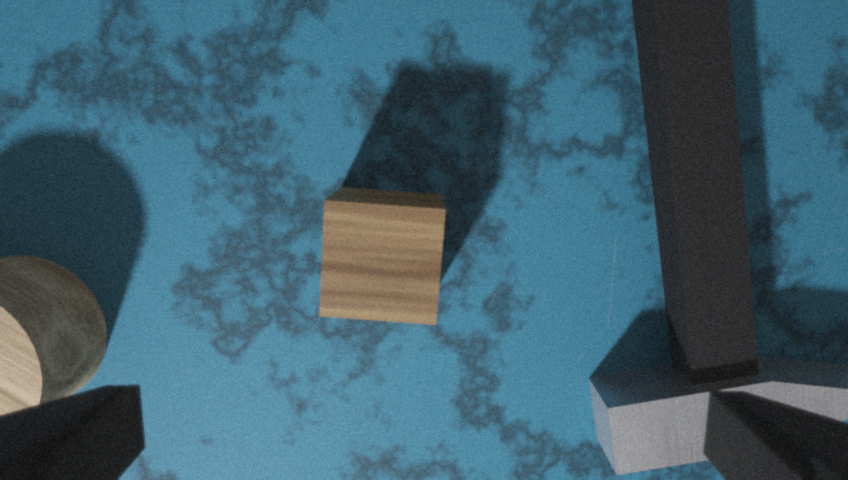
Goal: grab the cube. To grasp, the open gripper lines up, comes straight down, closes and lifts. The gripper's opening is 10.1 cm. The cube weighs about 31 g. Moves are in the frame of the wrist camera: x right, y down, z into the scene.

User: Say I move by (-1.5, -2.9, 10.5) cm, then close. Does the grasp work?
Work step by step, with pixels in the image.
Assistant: Open fingertips: (237, 246) and (526, 249)
Their height above the table: 1.3 cm
Way in: clear.
The fingers overlap it by 2.4 cm from their tips.
Width at the pads: 3.7 cm
Once gripped, the pads press on it head-on.
Weight: about 31 g
Center of mass: (385, 251), 0.0 cm horizontally from the middle of where it's gripped
The pads can hold that.
Answer: Yes

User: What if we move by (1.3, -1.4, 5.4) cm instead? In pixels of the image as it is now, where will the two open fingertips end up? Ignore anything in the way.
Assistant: (283, 305) and (661, 309)

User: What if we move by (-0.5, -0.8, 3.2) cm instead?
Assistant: (184, 342) and (618, 346)

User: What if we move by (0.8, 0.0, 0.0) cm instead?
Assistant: (187, 416) and (748, 421)

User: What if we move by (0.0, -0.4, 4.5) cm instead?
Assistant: (224, 349) and (623, 353)

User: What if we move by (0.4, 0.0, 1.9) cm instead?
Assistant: (206, 390) and (684, 394)

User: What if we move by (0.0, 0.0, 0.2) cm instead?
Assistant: (148, 413) and (700, 418)

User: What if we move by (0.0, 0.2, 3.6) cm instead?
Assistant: (211, 381) and (637, 385)
